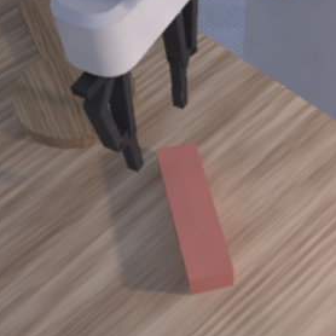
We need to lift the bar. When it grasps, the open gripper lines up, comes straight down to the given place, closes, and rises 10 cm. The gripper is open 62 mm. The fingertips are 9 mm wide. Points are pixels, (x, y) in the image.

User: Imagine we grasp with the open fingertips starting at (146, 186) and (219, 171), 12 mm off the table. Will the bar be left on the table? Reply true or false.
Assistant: false
